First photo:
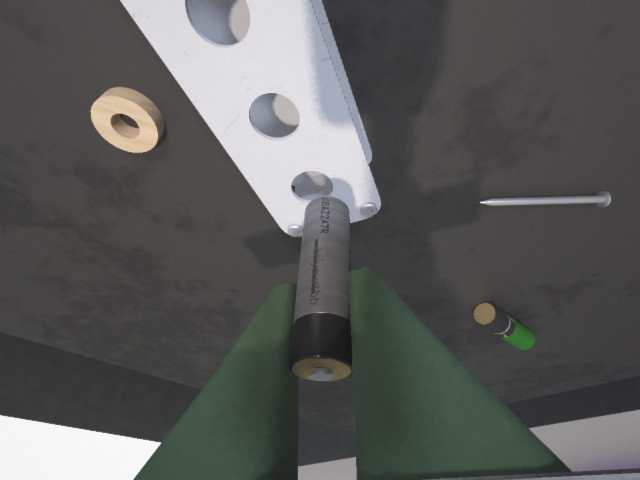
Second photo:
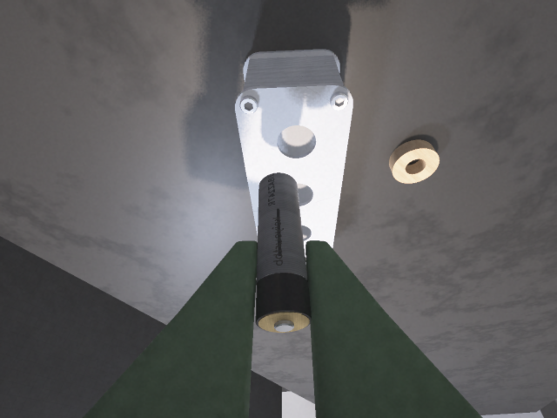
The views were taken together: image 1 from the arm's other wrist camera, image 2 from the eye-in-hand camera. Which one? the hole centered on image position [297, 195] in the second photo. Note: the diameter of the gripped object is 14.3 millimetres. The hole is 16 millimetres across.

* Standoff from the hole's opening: 21.0 mm
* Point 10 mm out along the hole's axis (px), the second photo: [297, 210]
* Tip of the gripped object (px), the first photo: [327, 212]
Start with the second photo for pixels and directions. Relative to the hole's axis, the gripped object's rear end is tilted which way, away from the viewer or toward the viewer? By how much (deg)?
0°
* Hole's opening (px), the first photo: [274, 118]
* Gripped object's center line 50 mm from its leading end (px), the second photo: [284, 323]
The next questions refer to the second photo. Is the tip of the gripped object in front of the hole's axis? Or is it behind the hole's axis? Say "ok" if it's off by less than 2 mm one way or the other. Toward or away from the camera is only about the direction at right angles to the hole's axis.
In front
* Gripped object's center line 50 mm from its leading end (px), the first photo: [321, 370]
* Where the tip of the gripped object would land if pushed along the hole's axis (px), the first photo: [326, 173]
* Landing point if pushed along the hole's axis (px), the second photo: [278, 152]
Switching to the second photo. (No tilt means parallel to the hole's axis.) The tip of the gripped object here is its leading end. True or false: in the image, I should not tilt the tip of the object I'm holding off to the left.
True
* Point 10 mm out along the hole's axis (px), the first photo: [271, 134]
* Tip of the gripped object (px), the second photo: [278, 186]
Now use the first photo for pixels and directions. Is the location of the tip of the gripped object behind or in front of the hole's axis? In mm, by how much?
Behind, 19.2 mm
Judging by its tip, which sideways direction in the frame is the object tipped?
Right
